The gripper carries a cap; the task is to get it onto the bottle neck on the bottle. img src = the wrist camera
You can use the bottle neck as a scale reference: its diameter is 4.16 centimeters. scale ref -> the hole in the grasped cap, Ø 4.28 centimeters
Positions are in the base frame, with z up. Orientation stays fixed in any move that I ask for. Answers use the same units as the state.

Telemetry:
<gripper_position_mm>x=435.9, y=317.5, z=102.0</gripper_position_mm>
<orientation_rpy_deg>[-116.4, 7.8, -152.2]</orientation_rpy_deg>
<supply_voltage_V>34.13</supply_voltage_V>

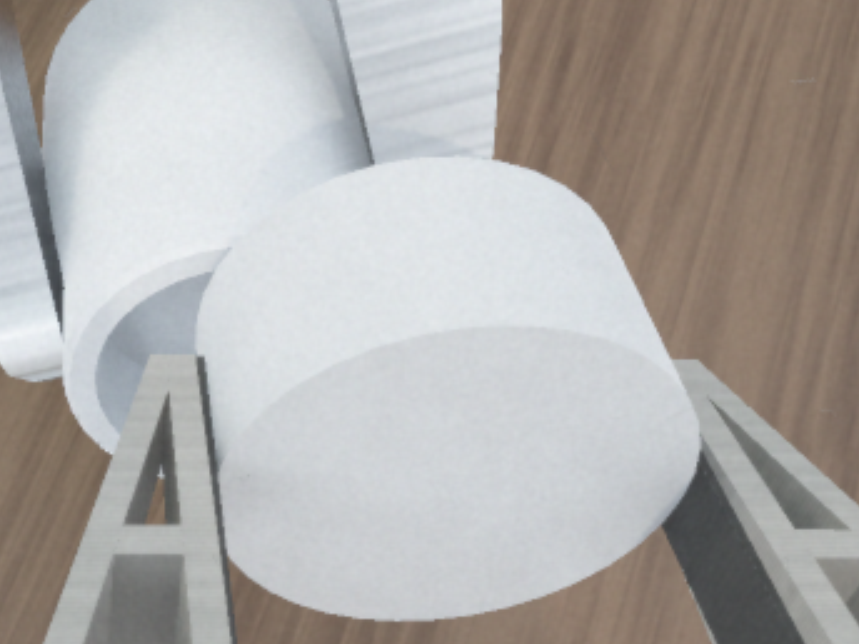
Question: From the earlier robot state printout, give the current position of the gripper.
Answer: x=435.9, y=317.5, z=102.0
